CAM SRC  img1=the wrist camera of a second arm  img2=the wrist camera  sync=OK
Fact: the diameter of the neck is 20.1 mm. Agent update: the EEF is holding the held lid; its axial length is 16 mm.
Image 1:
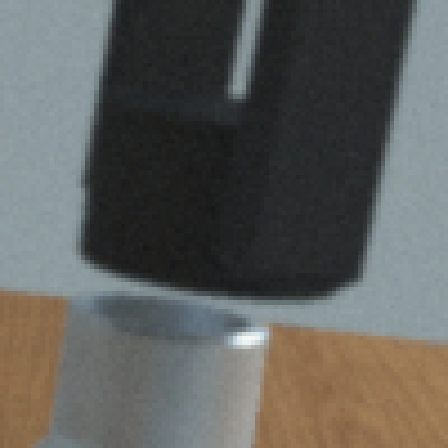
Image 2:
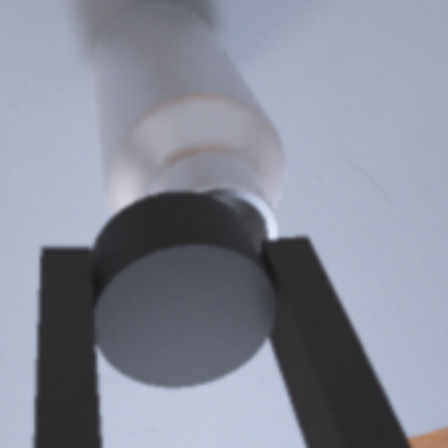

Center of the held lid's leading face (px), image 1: (208, 271)
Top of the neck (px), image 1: (168, 313)
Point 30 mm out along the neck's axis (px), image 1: (210, 10)
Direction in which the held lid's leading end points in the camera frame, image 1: [-0.15, 0.97, 0.19]
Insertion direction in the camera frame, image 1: [-0.14, 0.97, 0.19]
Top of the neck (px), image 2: (218, 240)
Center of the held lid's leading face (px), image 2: (172, 261)
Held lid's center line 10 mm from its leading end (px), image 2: (180, 298)
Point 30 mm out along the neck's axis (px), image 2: (259, 357)
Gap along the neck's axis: 0.6 cm
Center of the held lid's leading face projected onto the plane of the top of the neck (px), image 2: (167, 240)
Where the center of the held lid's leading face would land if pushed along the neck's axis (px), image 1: (199, 334)
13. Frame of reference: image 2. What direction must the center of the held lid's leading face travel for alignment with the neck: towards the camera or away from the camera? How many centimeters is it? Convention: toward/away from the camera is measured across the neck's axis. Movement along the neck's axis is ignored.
0.3 cm away
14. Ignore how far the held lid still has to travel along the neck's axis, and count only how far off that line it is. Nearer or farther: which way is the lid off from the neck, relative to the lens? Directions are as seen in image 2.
Nearer
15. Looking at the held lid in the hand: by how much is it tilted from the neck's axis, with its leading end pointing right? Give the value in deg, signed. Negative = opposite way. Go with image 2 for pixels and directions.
0.2
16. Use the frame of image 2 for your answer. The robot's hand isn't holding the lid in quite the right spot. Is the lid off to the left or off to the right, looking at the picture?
It's off to the left.
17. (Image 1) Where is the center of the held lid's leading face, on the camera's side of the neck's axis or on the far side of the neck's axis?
Camera's side
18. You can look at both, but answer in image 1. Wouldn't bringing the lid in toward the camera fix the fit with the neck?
No
